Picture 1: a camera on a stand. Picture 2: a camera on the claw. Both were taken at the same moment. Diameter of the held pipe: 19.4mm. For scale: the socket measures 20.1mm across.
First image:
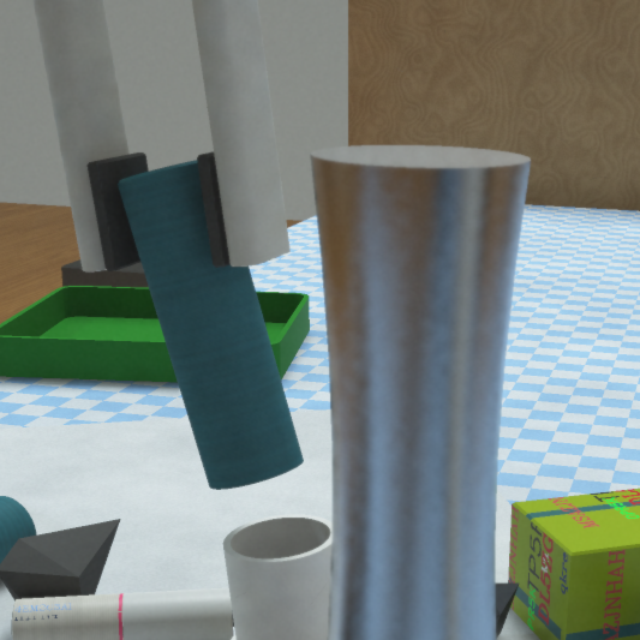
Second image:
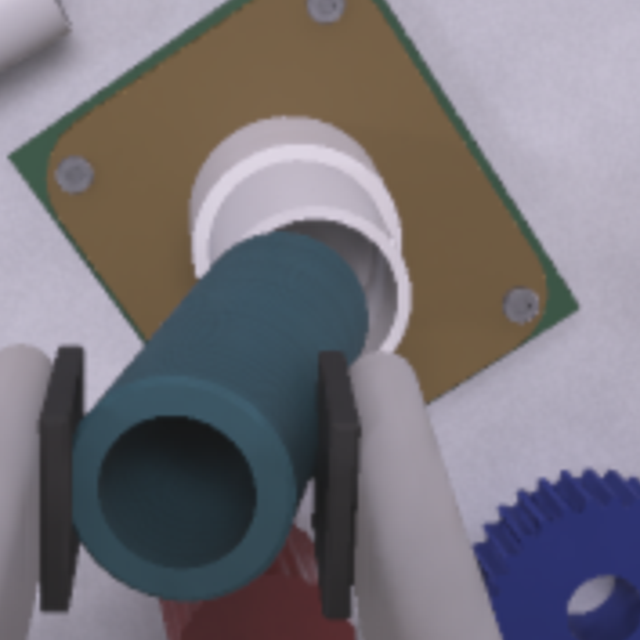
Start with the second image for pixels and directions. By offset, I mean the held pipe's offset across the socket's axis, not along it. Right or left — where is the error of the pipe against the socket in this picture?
Left
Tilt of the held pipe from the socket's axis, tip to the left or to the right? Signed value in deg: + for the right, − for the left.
11
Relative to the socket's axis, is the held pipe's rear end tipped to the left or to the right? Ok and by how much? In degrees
Left, 11 degrees
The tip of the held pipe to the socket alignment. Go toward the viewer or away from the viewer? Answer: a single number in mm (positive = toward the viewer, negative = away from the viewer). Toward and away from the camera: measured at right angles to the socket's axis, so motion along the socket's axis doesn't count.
-3.3
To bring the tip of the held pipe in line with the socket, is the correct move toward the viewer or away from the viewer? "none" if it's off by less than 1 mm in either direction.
Away
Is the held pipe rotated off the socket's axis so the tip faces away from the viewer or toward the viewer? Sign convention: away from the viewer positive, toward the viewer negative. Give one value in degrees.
7
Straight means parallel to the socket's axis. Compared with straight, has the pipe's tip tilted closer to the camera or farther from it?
Farther from the camera.
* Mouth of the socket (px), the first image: (280, 537)
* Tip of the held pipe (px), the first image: (256, 473)
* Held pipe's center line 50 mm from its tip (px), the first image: (184, 226)
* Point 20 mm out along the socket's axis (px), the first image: (269, 443)
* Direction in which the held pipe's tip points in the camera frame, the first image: [0.24, 0.94, 0.23]
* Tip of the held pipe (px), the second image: (281, 317)
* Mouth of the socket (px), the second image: (313, 301)
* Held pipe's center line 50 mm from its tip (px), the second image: (200, 452)
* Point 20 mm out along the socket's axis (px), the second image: (329, 356)
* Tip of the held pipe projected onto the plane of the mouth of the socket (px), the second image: (273, 284)
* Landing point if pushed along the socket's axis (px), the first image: (264, 531)
